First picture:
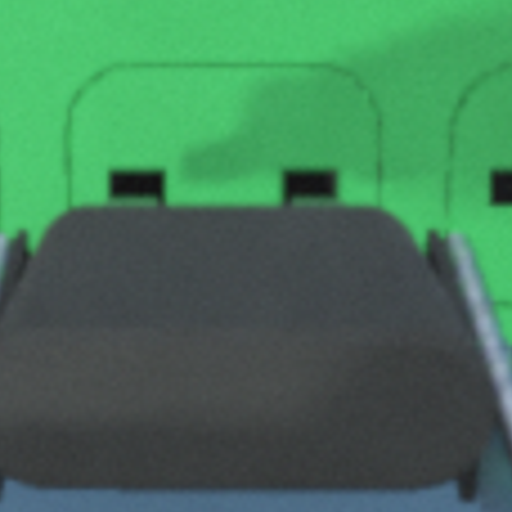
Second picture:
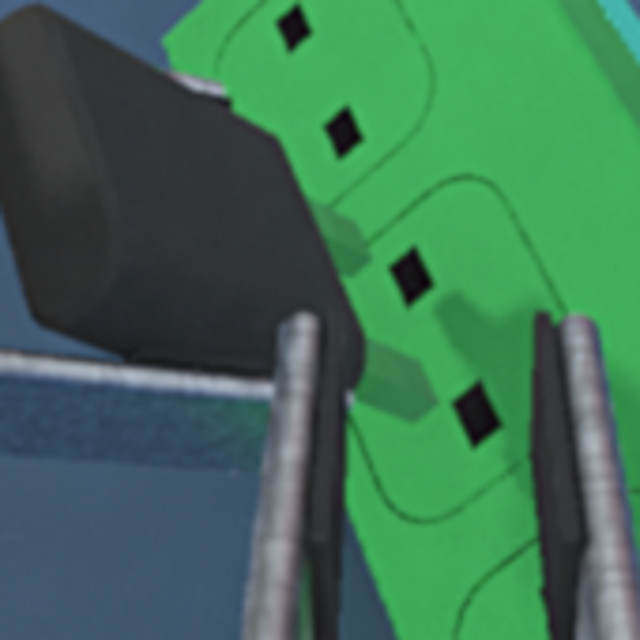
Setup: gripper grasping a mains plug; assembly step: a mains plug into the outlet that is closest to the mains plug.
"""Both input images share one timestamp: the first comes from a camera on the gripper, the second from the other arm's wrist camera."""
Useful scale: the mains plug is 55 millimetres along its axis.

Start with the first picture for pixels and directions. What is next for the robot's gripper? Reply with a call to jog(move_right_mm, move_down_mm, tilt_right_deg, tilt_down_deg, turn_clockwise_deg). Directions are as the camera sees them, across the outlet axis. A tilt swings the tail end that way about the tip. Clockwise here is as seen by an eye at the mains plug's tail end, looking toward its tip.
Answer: jog(0.0, -0.5, 0, 0, 0)
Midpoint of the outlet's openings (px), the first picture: [223, 187]
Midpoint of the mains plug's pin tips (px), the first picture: [224, 214]
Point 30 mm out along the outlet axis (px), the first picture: [226, 260]
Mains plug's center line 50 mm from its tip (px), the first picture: [232, 387]
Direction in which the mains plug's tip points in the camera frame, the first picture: [0.00, -0.19, 0.98]
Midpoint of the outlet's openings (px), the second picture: [442, 343]
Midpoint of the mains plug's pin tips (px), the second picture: [386, 320]
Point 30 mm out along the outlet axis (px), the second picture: [284, 267]
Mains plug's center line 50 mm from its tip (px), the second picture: [74, 171]
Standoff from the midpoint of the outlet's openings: 10.8 mm
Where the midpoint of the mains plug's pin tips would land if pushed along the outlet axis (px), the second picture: [440, 345]
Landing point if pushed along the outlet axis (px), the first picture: [223, 191]
